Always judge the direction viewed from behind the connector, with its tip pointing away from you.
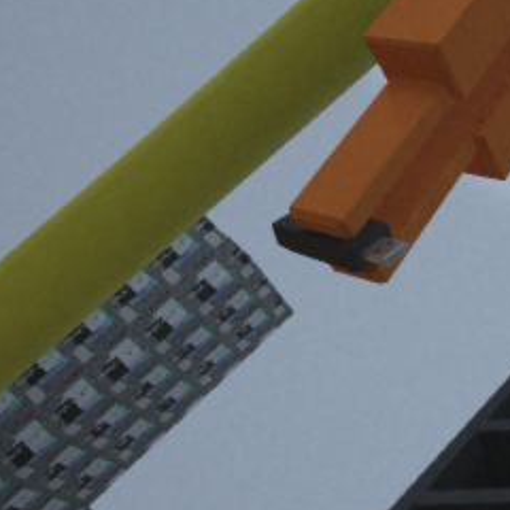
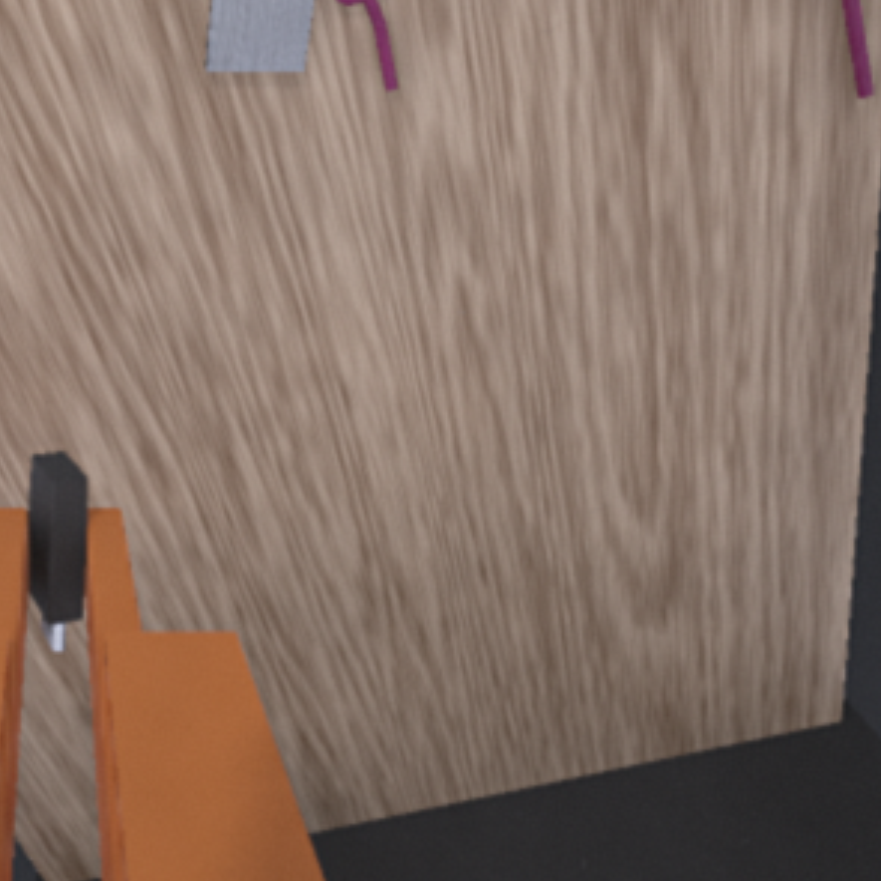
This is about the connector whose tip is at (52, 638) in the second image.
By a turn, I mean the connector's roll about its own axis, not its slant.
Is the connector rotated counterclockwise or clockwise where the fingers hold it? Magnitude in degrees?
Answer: 20.2° counterclockwise
